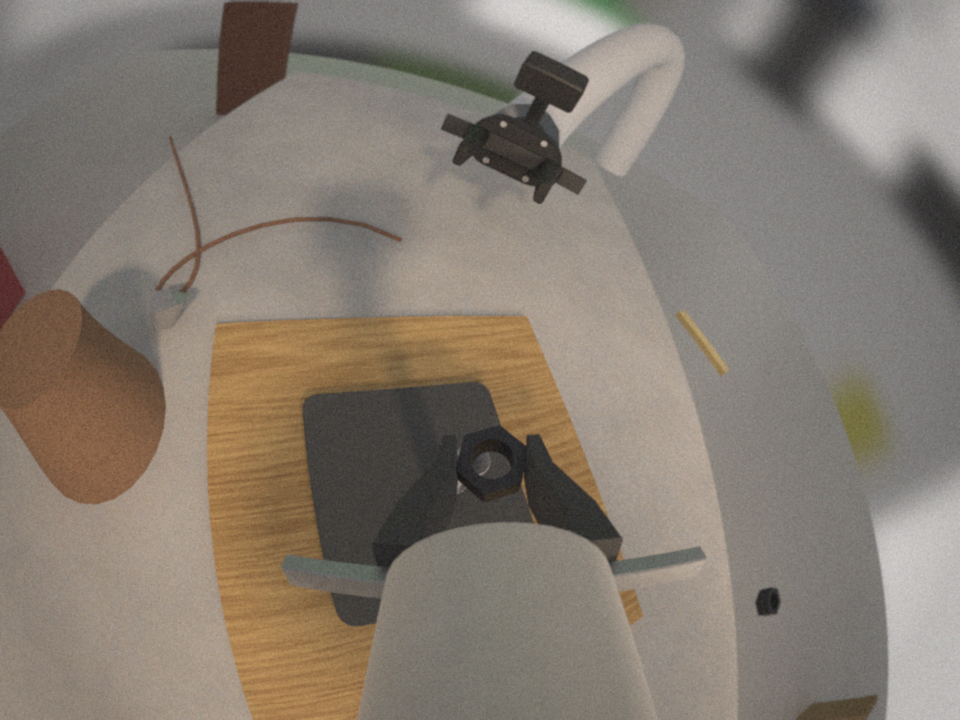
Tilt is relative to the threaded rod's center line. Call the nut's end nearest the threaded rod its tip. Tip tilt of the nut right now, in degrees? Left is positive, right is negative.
-20°
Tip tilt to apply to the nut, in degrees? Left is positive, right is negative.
+20°
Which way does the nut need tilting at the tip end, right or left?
Left
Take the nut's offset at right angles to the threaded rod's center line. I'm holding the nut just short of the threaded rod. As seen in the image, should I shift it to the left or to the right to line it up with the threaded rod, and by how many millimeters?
To the left, 6 mm
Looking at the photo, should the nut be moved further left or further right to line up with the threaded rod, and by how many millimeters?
Further left, 6 mm
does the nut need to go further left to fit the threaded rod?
yes
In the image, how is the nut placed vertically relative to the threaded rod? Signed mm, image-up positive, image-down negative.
-6 mm
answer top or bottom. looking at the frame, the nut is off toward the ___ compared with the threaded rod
bottom
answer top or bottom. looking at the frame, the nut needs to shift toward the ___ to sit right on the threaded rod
top
